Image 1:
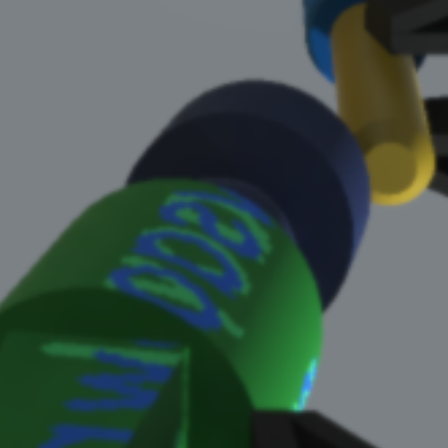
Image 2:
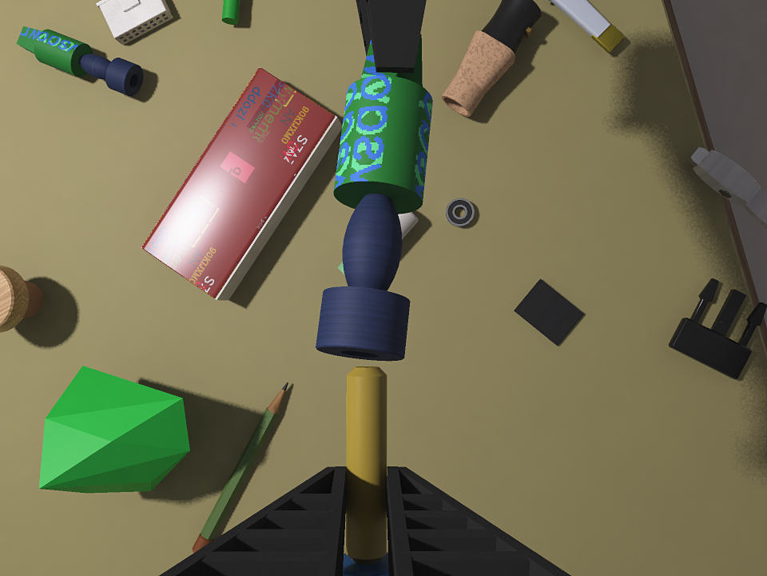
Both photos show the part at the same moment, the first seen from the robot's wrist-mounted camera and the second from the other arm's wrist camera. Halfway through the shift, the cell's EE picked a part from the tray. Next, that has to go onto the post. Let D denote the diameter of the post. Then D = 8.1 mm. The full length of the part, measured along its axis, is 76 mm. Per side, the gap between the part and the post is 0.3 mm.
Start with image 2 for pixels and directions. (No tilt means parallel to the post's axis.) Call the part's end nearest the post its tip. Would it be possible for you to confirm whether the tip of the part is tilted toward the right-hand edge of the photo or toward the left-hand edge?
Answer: It is tilted toward the left-hand edge.
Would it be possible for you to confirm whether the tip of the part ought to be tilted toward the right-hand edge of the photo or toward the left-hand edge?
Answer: It ought to be tilted toward the right-hand edge.
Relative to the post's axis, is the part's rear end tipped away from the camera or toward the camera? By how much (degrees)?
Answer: 10 degrees away
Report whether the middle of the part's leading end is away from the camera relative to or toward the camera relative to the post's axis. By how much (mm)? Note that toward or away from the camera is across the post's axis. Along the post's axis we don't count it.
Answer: 11 mm away
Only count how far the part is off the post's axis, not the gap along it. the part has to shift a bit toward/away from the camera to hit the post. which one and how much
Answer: toward, 11 mm
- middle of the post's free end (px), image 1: (390, 169)
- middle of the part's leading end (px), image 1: (259, 189)
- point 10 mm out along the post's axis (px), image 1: (397, 213)
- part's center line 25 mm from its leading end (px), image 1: (206, 276)
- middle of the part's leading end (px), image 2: (359, 354)
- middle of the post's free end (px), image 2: (366, 367)
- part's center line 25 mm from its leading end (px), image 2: (372, 244)
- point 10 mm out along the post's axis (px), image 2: (367, 316)
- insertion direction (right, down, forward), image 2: [0.00, 1.00, -0.06]
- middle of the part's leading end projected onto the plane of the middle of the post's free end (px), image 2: (359, 363)
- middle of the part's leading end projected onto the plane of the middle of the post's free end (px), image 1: (259, 180)
